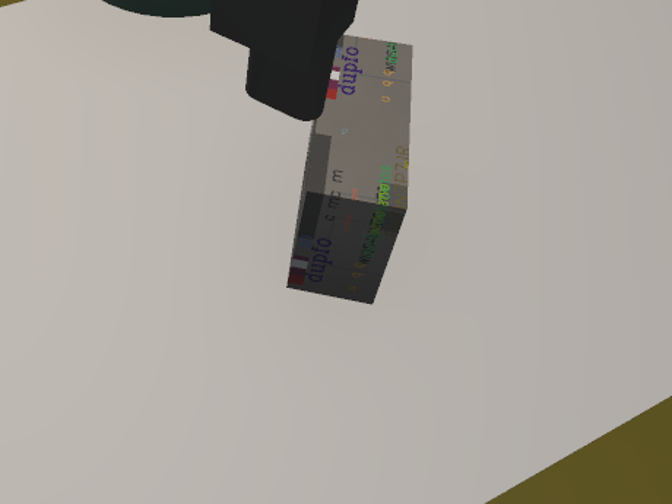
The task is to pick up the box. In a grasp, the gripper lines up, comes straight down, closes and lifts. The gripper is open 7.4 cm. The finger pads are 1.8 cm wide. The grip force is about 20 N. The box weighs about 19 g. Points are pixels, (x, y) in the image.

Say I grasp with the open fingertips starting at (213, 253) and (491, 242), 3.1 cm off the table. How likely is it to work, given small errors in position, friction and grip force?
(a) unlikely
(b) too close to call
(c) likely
b
